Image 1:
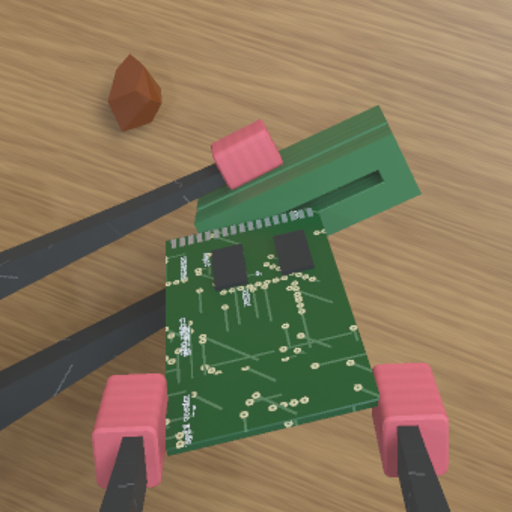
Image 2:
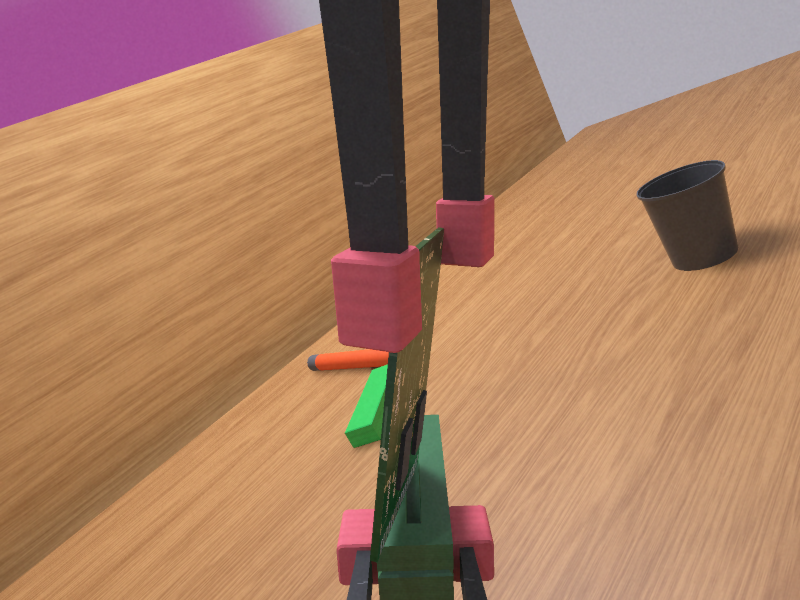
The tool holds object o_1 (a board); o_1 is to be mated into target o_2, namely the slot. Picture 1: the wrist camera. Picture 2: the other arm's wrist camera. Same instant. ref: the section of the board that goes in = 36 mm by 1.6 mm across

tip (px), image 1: (241, 225)
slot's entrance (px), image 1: (307, 209)
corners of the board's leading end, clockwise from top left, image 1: (165, 240), (316, 205), (317, 211), (166, 246)
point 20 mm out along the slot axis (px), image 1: (313, 249)
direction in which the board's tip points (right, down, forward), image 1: [-0.10, -0.34, 0.93]
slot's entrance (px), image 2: (412, 469)
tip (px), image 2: (396, 506)
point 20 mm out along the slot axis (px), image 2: (409, 401)
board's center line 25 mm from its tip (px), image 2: (406, 409)
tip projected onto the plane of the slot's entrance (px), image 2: (397, 511)
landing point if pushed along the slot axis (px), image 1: (241, 222)
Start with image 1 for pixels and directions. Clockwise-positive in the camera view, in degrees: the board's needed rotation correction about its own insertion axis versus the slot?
-14.5°
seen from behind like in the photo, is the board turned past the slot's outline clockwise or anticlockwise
clockwise
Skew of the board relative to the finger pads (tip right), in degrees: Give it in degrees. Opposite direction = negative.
-5.5
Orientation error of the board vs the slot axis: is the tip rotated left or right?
left
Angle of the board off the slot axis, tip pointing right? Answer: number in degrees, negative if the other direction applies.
-5.3
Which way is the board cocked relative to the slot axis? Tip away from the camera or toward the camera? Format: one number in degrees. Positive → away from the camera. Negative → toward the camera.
-6.2
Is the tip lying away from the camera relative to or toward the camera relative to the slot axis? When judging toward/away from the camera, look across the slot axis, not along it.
away
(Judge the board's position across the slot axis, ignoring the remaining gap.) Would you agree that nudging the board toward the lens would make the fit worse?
No
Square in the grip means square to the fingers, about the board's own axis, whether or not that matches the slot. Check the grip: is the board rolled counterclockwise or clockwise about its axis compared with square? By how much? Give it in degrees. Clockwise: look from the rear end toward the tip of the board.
8.9° counterclockwise
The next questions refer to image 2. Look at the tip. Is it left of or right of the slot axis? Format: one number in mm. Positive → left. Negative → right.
+4
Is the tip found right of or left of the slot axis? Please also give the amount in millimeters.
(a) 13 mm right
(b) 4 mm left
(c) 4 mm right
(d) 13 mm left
b
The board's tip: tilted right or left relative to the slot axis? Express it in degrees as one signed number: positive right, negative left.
-7.9
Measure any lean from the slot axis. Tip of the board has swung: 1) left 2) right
1
